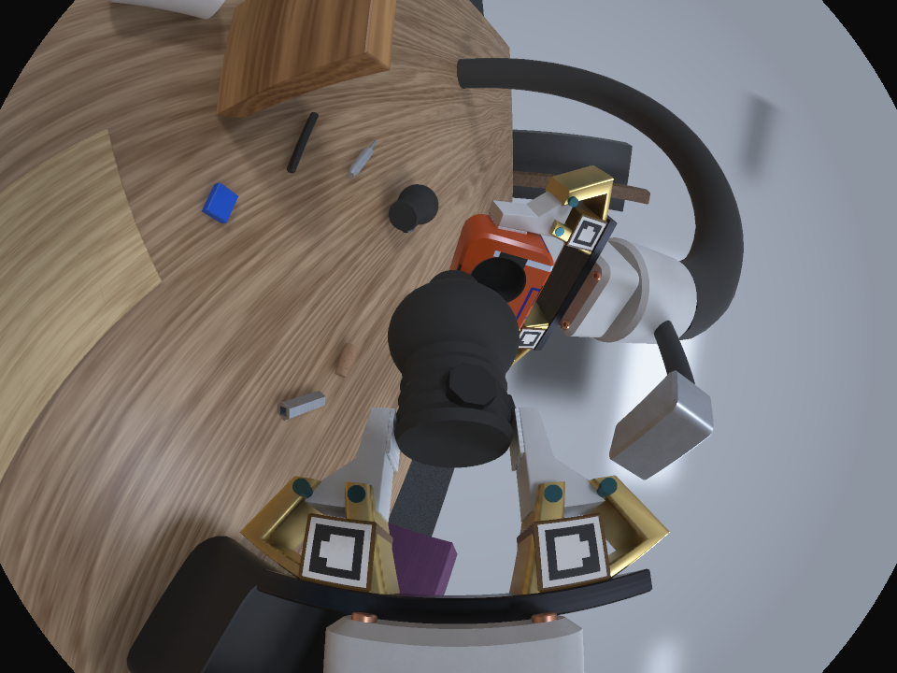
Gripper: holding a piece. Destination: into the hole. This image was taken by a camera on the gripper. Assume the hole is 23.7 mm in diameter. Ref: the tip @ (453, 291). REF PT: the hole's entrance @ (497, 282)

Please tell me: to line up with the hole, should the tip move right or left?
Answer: right

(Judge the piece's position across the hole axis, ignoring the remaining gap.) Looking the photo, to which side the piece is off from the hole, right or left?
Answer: Left

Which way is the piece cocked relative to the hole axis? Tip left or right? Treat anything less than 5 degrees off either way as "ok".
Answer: ok

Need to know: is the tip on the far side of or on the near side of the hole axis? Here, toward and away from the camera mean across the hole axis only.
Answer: far side

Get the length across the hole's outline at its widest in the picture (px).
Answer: 55 px

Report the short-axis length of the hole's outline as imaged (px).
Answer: 45 px

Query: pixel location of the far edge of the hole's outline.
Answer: (498, 303)

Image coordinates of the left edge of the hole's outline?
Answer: (470, 284)

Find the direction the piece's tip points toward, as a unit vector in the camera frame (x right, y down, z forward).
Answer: [0.01, -0.70, 0.71]

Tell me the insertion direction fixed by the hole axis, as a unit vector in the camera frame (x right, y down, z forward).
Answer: [0.02, -0.70, 0.71]

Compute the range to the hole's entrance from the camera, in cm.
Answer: 13.5 cm

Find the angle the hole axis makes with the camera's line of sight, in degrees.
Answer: 35 degrees

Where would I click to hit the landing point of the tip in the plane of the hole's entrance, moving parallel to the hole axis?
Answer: (453, 291)

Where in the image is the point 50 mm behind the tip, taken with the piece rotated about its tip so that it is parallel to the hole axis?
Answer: (451, 384)
